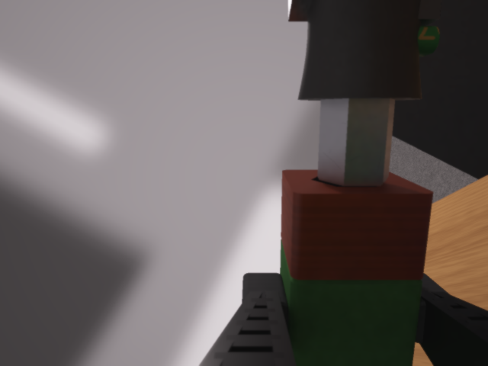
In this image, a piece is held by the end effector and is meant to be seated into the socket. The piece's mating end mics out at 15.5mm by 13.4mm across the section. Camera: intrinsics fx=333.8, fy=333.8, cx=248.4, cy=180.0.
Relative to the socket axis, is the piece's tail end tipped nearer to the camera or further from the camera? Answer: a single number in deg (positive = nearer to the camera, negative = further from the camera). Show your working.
Tip at (352, 179)
30 mm back along its center line: (362, 33)
If it were straight, that would be at (362, 32)
The difference has a component of 0.3 px further from the camera
At about 1.05 px/mm, that's 0.3 / 1.05 = 0.3 mm
Its tail end leans asin(0.3 / 30) = 1° that way, so its tip points nearer to the camera
=> -1
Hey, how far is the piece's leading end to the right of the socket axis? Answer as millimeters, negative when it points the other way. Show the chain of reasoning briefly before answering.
Tip at (352, 179), socket at (346, 179)
Gap along the axis ≈ 0.7 mm
Pushed straight in, it lands at (352, 182)
Its miss has a component of 6.0 px to the right
Scale that way ≈ 4.67 px/mm
Offset = 6.0 / 4.67 = 1.3 mm
=> 1.3
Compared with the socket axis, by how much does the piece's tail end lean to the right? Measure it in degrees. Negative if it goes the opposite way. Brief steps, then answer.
Tip at (352, 179)
30 mm back along its center line: (362, 33)
If it were straight, that would be at (362, 32)
The difference has a component of 0.5 px to the left
At about 5.28 px/mm, that's 0.5 / 5.28 = 0.1 mm
Its tail end leans asin(0.1 / 30) = 0° that way
=> 0
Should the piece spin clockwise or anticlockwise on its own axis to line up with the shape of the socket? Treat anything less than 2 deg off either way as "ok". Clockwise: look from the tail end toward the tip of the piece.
ok
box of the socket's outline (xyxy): [312, 173, 382, 186]
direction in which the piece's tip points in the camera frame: [0.00, 0.98, 0.20]
